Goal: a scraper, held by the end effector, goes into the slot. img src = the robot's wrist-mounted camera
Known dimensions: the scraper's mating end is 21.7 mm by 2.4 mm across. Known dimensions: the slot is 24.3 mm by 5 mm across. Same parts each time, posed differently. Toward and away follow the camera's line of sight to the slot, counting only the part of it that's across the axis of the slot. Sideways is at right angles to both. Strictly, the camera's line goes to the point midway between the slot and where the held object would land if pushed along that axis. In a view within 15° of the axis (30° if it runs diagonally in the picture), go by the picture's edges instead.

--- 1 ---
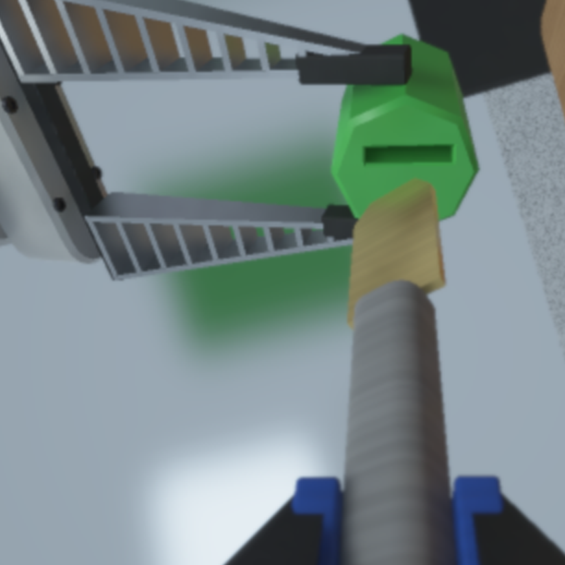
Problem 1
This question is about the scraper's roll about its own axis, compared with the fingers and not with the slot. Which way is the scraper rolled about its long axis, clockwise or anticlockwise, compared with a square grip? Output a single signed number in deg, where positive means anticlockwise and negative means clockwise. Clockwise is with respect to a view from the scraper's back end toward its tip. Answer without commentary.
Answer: 31.5
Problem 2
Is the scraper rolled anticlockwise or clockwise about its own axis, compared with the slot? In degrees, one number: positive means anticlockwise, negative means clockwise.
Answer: 31.5
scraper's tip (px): (393, 192)
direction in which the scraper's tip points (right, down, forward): [0.01, -0.69, 0.72]

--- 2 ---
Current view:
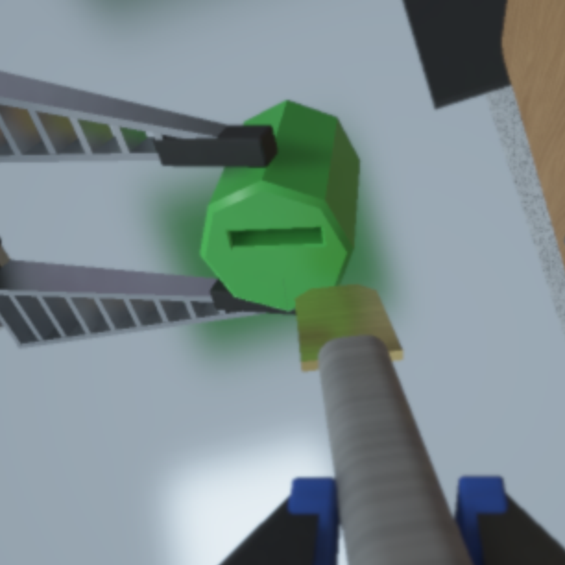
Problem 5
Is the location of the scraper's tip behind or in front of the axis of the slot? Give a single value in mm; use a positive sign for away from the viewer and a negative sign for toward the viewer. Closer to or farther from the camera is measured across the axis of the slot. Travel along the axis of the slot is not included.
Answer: 10
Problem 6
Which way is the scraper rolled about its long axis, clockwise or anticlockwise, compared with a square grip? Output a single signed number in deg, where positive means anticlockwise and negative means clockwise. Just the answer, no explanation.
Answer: 1.6
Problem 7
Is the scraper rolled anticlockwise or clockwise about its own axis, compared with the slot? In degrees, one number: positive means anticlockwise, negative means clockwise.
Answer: -1.5
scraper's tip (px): (333, 288)
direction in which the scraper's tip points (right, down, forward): [-0.16, -0.44, 0.88]

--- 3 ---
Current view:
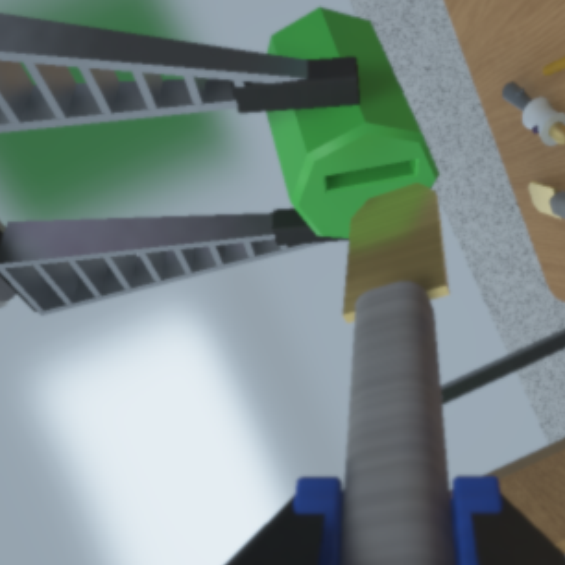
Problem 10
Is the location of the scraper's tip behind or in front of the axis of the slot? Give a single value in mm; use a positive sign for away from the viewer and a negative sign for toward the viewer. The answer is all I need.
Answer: -2
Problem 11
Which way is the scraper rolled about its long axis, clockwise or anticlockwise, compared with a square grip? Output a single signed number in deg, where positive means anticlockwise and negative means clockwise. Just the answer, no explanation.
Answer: 19.0
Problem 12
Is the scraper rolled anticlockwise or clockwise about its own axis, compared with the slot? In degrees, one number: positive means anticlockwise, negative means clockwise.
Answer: 19.0
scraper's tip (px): (393, 192)
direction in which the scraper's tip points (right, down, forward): [0.01, -0.69, 0.72]

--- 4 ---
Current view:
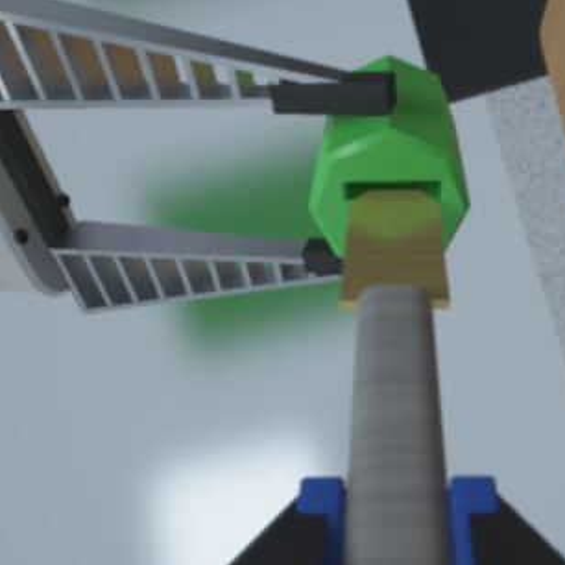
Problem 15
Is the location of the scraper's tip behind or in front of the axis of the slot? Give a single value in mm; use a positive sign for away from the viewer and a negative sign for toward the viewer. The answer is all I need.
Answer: 0
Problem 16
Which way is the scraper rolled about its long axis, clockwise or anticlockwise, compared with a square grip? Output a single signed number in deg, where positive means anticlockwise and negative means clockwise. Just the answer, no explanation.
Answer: 0.0
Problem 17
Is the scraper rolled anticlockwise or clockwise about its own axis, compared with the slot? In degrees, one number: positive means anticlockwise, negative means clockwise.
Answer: 0.0
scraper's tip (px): (393, 192)
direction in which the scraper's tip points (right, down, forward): [0.01, -0.69, 0.72]

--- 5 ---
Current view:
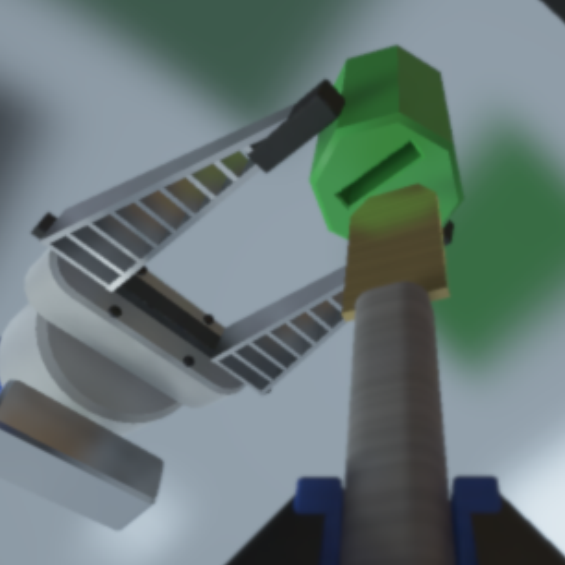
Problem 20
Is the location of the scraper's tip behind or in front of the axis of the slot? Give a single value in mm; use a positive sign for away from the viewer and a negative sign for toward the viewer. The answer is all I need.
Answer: 0
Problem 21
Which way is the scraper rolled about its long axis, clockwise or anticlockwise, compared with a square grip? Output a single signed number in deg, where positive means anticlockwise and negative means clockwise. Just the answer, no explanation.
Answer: 16.6
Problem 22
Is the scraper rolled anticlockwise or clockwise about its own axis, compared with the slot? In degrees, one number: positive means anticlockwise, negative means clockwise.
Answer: -19.6
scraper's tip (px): (393, 192)
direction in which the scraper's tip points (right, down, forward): [0.01, -0.69, 0.72]

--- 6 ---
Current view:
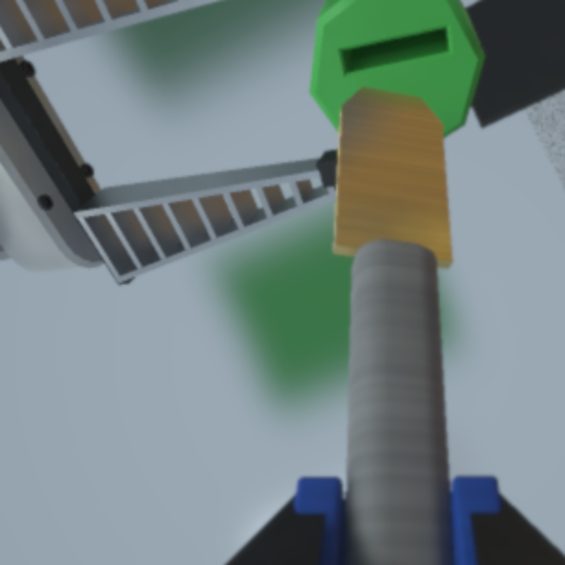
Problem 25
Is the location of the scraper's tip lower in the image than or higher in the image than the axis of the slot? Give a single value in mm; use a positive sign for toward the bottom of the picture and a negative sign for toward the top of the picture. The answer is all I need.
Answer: 5
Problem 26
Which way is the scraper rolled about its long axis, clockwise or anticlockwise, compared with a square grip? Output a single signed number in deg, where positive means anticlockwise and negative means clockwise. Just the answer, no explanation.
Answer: -13.9
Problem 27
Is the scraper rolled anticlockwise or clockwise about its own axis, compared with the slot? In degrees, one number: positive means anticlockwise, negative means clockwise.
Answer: -24.1
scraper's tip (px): (391, 94)
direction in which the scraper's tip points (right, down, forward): [0.00, -0.87, 0.49]

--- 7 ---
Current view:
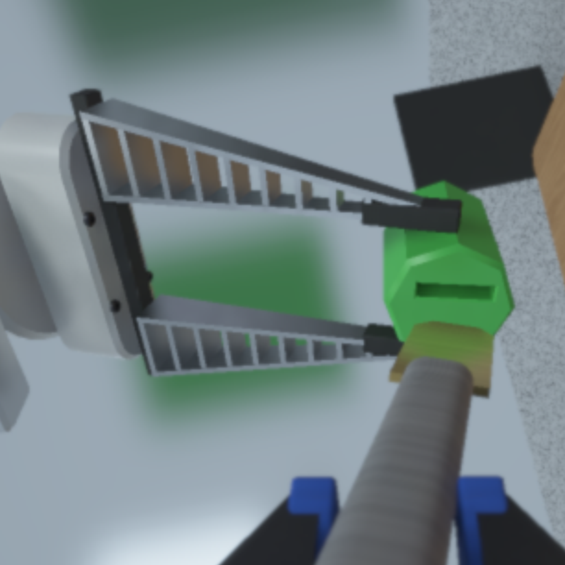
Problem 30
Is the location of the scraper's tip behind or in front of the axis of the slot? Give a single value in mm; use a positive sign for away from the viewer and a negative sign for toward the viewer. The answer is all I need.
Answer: -1
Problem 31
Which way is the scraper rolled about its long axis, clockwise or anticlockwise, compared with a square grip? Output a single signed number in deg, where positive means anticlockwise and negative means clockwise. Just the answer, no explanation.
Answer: -6.8
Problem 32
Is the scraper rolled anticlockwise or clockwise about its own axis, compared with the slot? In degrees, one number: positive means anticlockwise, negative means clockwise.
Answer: -0.8
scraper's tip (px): (455, 326)
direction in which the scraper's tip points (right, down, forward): [0.20, -0.32, 0.93]

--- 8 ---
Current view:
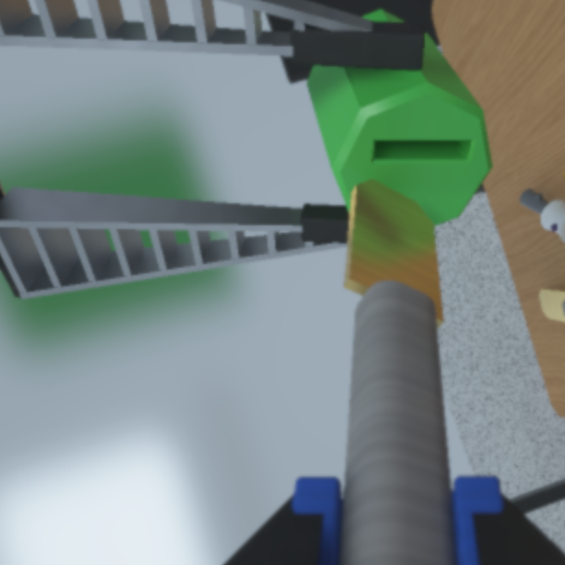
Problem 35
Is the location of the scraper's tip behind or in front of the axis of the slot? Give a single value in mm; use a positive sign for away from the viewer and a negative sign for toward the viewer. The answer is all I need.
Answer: 5
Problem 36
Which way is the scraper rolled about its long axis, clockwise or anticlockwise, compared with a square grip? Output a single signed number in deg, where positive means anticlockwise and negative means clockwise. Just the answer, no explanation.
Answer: -31.1
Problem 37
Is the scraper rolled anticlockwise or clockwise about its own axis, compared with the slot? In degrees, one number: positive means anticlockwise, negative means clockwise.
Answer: -24.2
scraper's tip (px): (393, 192)
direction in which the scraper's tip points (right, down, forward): [0.01, -0.69, 0.72]
